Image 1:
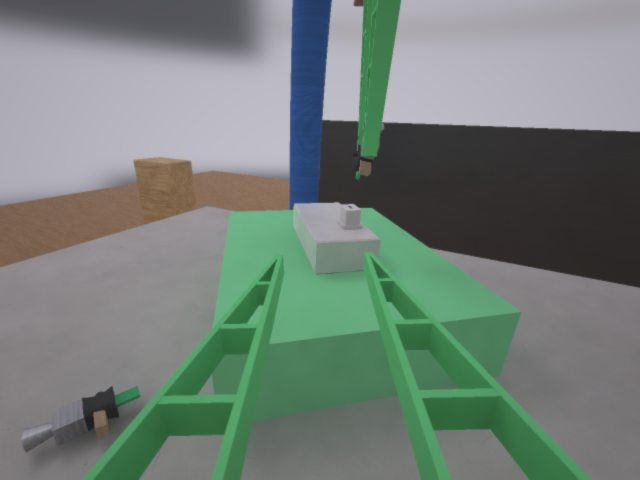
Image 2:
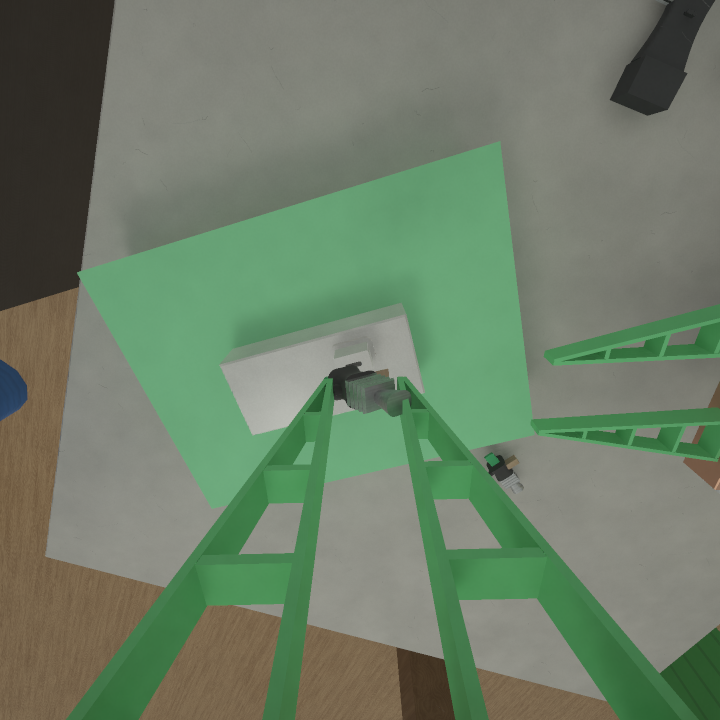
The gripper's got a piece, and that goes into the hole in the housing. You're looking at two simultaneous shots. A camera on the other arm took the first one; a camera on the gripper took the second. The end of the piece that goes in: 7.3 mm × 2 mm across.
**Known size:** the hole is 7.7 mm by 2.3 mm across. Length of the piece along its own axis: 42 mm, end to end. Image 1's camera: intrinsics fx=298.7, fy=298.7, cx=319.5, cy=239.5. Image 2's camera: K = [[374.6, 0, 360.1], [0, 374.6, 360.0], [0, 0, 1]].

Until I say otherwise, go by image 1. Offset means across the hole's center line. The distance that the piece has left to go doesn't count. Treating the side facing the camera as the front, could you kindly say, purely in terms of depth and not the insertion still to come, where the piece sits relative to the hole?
Behind it

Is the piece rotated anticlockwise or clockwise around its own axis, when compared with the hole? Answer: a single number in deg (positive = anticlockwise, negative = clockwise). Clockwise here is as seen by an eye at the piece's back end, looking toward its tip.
-14.0

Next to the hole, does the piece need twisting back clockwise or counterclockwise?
counterclockwise
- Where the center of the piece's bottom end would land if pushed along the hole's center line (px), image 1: (355,204)

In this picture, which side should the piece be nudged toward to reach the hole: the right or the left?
It should be nudged toward the left.

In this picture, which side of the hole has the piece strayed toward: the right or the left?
It has strayed toward the right.

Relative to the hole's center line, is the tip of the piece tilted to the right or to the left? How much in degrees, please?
13.2° left
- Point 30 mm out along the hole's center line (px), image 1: (353,164)
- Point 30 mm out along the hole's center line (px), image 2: (352,397)
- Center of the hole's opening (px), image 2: (353,365)
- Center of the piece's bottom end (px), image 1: (357,176)
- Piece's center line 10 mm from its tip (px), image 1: (361,165)
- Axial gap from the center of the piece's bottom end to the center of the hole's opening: 21 mm
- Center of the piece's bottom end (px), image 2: (331,377)

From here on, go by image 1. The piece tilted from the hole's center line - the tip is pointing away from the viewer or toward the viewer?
Away

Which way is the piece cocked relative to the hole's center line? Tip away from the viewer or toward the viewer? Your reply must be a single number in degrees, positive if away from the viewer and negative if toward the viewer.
32.7
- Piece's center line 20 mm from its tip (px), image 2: (359,388)
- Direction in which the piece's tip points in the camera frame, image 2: [-0.55, -0.15, 0.82]

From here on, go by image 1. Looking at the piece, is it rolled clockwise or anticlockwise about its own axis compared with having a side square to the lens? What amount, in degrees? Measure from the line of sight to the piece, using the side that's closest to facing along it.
Can't tell exactly from this view: probably between 5.0° clockwise and 40.0° anticlockwise. A closer look or another angle would help.
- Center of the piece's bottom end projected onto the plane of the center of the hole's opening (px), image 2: (334,357)
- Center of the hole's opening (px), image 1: (350,207)

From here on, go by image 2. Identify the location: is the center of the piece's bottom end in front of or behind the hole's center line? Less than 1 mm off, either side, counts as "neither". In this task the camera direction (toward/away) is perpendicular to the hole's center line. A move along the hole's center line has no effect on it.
In front

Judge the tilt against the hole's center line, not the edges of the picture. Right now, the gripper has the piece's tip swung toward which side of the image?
Left

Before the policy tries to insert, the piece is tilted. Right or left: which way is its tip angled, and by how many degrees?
Left, 31.4 degrees
